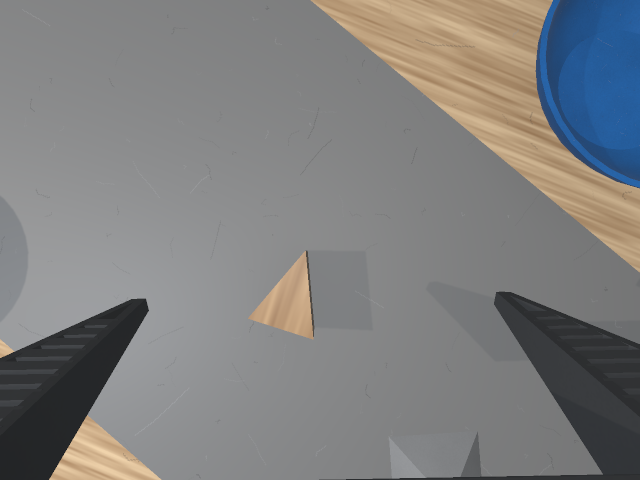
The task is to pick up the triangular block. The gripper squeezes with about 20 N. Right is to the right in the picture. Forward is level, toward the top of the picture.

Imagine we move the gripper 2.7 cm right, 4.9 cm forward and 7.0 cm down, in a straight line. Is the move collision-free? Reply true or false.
true

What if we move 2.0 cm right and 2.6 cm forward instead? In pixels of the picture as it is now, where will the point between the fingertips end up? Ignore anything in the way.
(386, 216)

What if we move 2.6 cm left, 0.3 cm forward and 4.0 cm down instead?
(257, 279)

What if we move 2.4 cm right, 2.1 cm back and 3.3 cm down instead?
(382, 343)

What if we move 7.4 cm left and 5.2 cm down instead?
(156, 285)

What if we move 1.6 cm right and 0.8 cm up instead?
(378, 305)

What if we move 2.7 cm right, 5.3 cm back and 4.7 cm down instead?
(382, 410)

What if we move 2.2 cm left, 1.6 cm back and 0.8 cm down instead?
(253, 346)

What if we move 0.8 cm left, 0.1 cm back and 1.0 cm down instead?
(297, 298)
